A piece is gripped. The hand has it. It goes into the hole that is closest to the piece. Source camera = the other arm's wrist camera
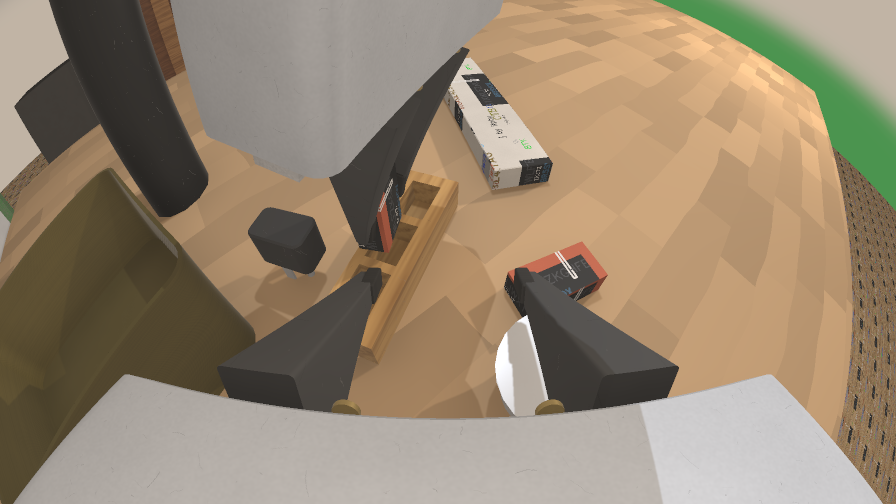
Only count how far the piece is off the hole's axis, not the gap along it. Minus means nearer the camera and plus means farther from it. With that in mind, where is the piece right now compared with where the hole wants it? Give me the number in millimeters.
+4.8 mm
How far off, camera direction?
4.8 mm too far from the camera.
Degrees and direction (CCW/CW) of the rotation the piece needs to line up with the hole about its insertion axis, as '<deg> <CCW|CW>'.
10 CW
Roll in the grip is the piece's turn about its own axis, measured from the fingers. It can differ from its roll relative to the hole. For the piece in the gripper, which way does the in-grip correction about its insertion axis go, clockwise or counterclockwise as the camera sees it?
clockwise
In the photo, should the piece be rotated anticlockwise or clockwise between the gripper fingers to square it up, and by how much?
It should be rotated 10° clockwise between the fingers.
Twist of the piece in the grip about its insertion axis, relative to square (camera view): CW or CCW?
CCW
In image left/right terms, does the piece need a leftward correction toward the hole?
No
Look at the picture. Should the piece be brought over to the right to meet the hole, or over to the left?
right
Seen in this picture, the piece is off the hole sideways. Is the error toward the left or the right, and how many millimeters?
Toward the left, 4.9 mm
